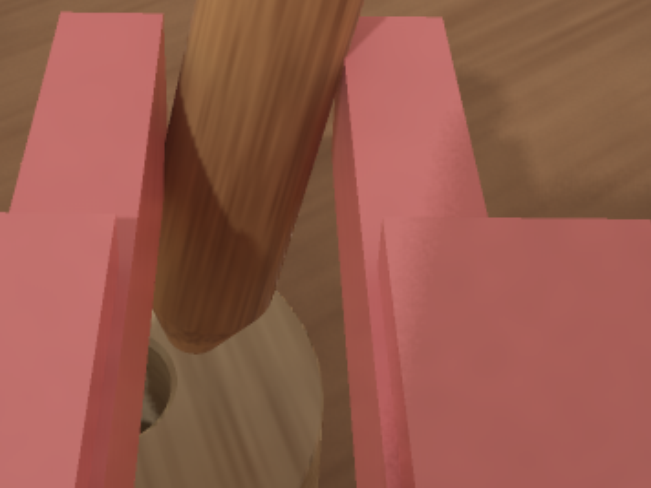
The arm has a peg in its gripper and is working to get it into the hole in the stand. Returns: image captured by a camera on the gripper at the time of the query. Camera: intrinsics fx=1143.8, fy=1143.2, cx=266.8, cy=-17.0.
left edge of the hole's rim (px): (41, 390)
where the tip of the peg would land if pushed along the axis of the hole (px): (194, 390)
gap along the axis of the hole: 11.5 mm
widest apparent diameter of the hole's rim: 131 px
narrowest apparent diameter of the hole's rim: 106 px
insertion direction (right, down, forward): [-0.02, 0.83, 0.55]
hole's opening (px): (106, 384)

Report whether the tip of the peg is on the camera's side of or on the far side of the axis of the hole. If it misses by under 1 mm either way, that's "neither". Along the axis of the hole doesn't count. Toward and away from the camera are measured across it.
camera's side

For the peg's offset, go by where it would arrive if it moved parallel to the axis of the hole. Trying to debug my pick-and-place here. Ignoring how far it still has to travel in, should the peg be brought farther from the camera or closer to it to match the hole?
Farther
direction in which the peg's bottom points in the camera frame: [-0.20, 0.82, 0.54]
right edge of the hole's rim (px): (171, 377)
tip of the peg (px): (193, 330)

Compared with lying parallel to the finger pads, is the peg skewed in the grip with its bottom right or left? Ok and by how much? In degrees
left, 11 degrees
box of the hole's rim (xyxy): [41, 332, 170, 441]
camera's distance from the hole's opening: 15.8 cm

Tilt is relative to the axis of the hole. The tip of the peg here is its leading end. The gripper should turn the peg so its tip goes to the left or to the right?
So the tip goes to the right.
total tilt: 11 degrees
